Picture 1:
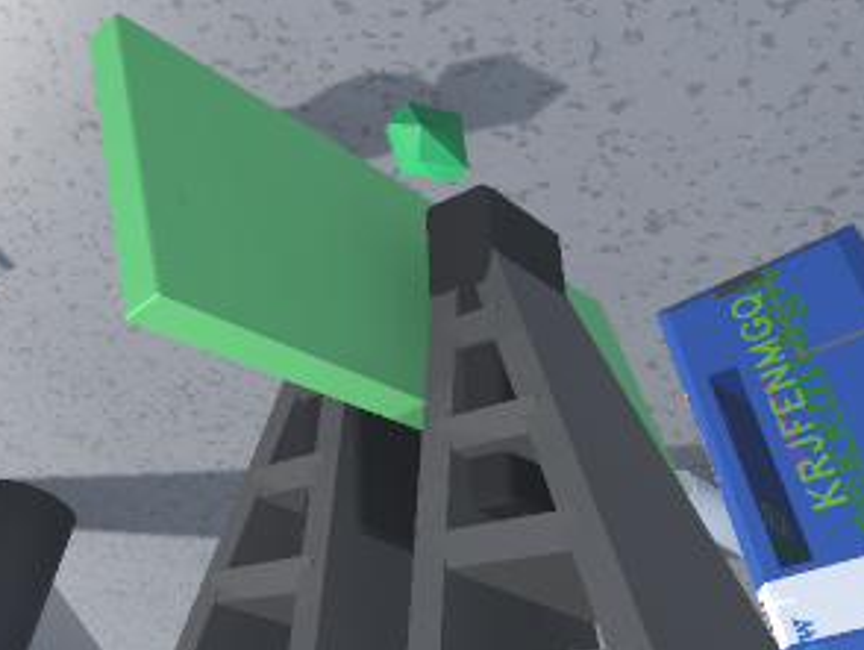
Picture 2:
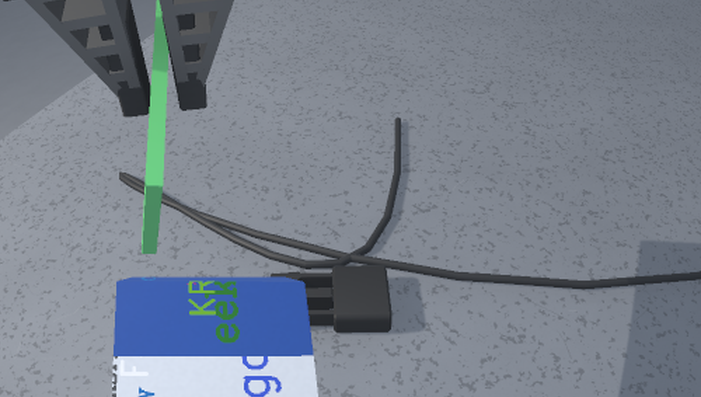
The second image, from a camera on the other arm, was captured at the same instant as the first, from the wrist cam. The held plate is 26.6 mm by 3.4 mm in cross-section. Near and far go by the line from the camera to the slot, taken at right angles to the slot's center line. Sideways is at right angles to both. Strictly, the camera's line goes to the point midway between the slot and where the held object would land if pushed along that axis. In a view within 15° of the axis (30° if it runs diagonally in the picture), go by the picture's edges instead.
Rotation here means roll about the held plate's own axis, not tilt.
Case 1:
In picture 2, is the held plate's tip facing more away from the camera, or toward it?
toward
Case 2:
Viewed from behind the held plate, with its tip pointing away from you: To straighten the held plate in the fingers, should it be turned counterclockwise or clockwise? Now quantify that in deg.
clockwise, 12°
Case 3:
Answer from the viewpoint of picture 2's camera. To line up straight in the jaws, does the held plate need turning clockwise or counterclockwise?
counterclockwise
